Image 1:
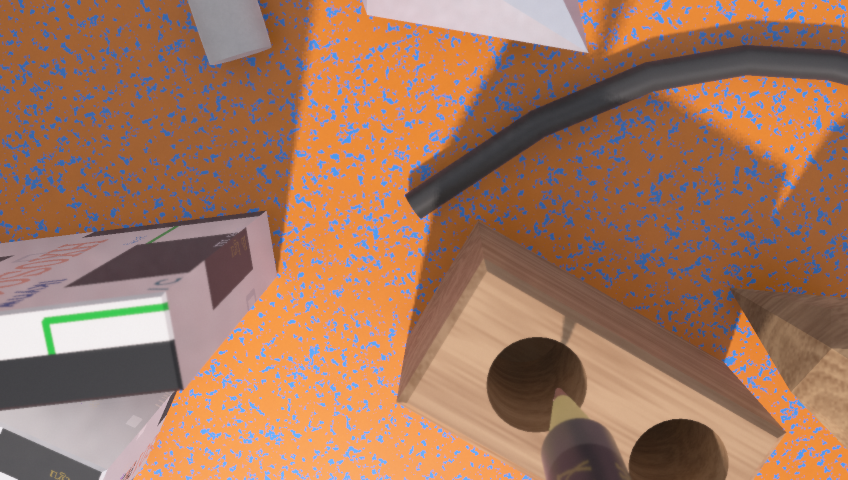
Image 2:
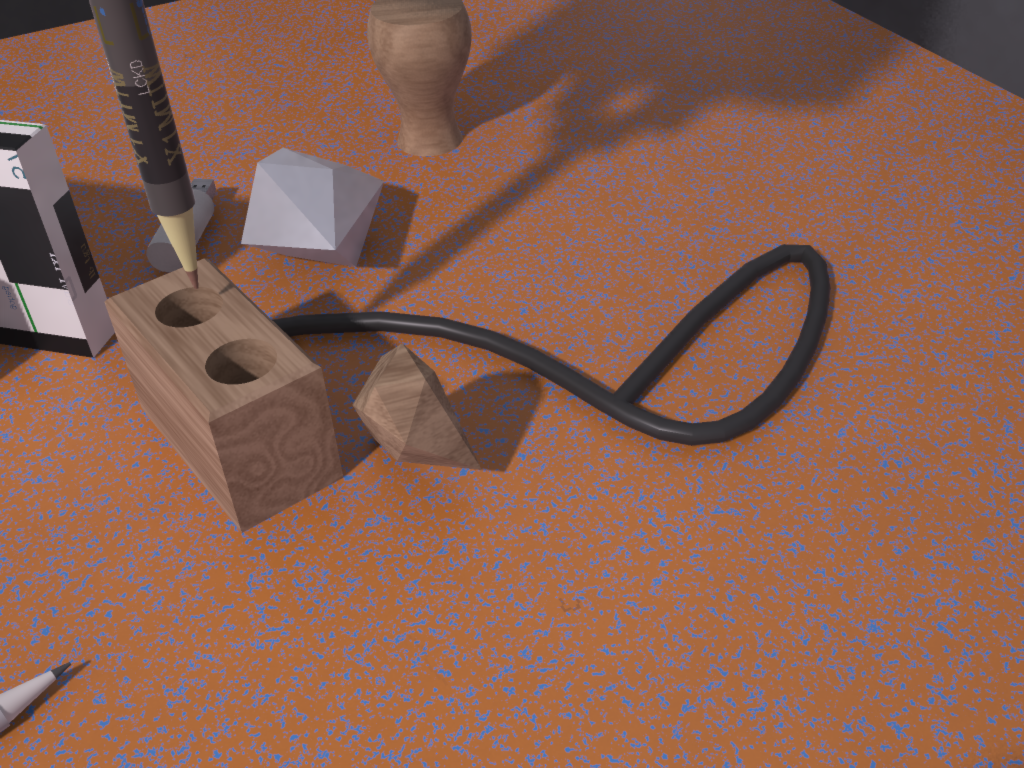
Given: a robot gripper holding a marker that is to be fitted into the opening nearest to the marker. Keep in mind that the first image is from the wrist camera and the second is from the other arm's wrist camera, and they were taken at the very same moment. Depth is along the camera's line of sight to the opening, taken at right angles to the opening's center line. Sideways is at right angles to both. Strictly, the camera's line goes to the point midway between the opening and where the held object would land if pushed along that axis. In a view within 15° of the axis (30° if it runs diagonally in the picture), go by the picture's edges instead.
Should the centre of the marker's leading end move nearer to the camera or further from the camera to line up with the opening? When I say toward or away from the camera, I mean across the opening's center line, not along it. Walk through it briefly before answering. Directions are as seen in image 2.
Image 2: leading end at (196, 287), opening at (189, 306)
Image 1: leading end at (558, 390), opening at (536, 385)
Let g be the gap along the axis, d the offset away from image 2's camera, and s the offset to the right in image 2
s ≈ 3.3 mm
In image 2 it looks 4.5 mm out along the axis: 0.82 g + 0.57 d = 4.5
In image 1 it looks 1.9 mm out along the axis: 0.35 g - 0.83 d - 0.44 s = 1.9
Solving: g = 6.4 mm, d = -1.3 mm
Answer: Further
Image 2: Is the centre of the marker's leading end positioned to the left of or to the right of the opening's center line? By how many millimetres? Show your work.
Leading end at (196, 287), opening at (189, 306)
Gap along the axis ≈ 6.4 mm
Pushed straight in, it lands at (201, 306)
Its miss has a component of 12.1 px to the right
Scale that way ≈ 3.68 px/mm
Offset = 12.1 / 3.68 = 3.3 mm
Answer: 3.3 mm right
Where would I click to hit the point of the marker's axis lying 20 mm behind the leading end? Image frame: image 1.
(572, 435)
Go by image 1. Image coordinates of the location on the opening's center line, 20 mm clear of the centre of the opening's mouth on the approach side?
(547, 426)
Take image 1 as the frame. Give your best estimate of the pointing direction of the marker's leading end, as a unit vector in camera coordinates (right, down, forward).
[0.03, -0.19, 0.98]
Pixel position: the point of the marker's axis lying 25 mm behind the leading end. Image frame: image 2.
(174, 210)
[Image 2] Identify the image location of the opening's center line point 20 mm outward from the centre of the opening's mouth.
(171, 247)
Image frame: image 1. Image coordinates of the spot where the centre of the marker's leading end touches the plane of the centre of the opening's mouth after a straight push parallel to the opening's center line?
(554, 378)
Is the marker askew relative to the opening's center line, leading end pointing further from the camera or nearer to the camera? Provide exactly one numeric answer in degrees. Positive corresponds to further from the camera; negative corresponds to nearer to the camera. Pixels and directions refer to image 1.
0
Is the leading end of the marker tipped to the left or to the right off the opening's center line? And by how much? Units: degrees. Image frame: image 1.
0°
